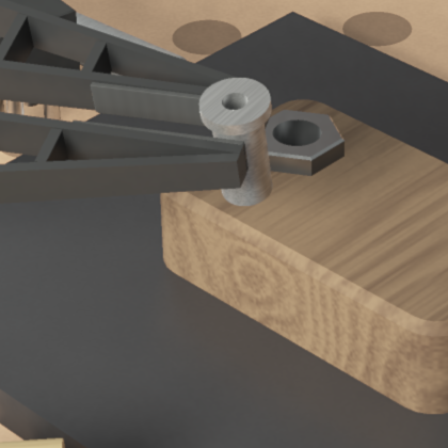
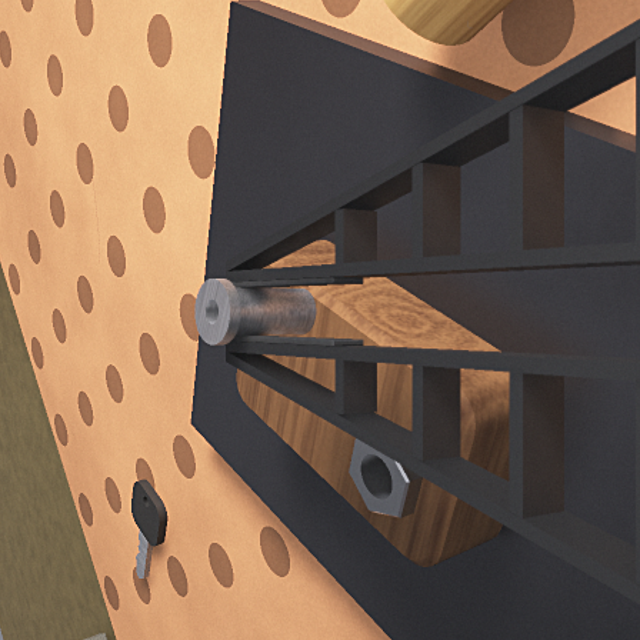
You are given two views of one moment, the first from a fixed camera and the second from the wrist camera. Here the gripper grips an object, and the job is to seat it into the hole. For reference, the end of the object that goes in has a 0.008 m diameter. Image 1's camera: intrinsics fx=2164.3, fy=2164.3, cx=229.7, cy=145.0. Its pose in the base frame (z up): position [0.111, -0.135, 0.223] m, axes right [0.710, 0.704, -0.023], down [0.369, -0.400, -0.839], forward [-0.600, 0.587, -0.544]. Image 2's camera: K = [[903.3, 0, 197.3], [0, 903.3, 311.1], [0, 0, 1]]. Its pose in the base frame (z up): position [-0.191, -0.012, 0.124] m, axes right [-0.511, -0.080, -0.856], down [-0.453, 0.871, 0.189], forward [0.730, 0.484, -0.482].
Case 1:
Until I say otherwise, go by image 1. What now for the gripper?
Tilt the object's back end 5° right and 10° away from the camera, pivoting on its tip. Move the object 8.2 mm right and 31.0 mm away from the camera. Then slide it straight in.
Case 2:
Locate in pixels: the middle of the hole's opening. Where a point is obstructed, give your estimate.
(296, 132)
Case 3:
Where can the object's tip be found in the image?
(247, 188)
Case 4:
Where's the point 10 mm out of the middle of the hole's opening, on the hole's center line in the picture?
(296, 82)
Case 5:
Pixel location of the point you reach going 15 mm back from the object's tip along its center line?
(236, 117)
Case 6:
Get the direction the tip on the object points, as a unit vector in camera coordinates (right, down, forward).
[0.11, 0.73, 0.68]
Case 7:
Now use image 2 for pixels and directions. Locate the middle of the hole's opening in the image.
(376, 476)
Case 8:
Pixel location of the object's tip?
(301, 311)
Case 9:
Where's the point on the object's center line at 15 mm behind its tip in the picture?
(228, 311)
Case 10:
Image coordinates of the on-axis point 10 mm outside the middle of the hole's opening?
(332, 492)
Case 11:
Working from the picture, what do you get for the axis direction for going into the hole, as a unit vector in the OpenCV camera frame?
[0.86, -0.19, 0.48]
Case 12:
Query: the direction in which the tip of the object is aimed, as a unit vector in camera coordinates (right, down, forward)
[0.86, 0.00, 0.52]
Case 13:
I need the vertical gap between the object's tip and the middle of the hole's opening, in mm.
9.8 mm
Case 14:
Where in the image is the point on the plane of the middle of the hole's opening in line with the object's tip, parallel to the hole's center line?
(345, 301)
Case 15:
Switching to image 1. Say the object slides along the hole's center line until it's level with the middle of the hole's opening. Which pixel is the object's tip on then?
(248, 239)
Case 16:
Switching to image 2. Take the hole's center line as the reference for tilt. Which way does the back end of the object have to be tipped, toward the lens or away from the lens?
Away from the lens
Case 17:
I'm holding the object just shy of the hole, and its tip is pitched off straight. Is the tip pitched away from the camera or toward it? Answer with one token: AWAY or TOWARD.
AWAY
